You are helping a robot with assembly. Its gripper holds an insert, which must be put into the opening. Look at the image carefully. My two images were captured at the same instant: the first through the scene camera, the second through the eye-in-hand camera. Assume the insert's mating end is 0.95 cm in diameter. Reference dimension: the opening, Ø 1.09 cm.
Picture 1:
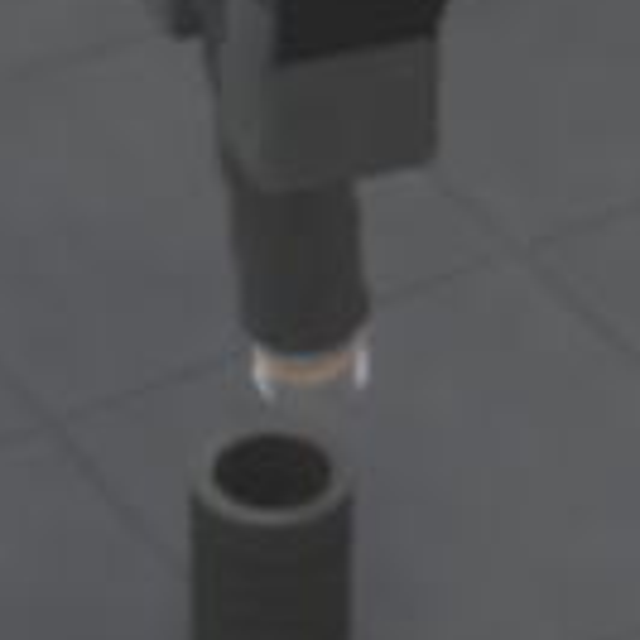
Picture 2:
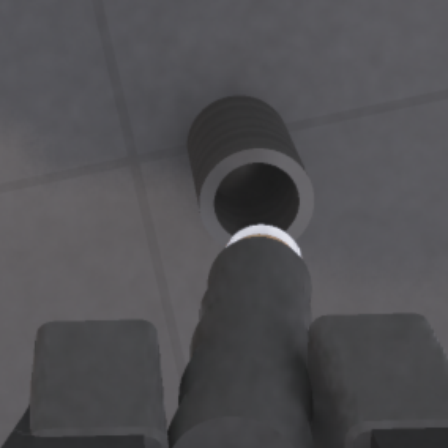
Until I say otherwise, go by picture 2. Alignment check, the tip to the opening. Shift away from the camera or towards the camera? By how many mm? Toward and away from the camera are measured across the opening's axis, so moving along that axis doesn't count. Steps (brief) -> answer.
Picture 2: tip at [263, 252], opening at [256, 202]
Picture 1: tip at [316, 408], opening at [272, 471]
Let g be the gap along the axis, d the offset away from picture 2's camera, and s the offset to the right in picture 2
s ≈ -1.0 mm
In picture 2 it looks 6.0 mm out along the axis: 0.41 g + 0.91 d + 0.01 s = 6.0
In picture 1 it looks 5.5 mm out along the axis: 0.78 g + 0.38 d + 0.5 s = 5.5
Solving: g = 5.7 mm, d = 4.0 mm
Final answer: 4.0 mm towards
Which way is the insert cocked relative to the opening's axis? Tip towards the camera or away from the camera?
away
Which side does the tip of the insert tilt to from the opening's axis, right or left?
right
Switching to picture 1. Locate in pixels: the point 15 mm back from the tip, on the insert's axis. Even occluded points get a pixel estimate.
[303, 297]
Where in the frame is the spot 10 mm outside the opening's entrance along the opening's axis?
[274, 382]
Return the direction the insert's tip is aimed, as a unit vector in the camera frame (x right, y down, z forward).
[0.03, 0.73, 0.68]
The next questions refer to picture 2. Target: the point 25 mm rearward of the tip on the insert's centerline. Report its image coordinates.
[255, 319]
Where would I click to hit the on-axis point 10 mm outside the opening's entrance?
[267, 235]
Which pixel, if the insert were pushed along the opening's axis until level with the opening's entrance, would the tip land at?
[257, 233]
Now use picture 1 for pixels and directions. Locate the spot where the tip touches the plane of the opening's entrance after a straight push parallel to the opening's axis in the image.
[315, 460]
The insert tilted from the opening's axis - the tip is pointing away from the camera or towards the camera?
away
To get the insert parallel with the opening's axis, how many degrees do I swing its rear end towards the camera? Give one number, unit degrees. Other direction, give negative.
-12
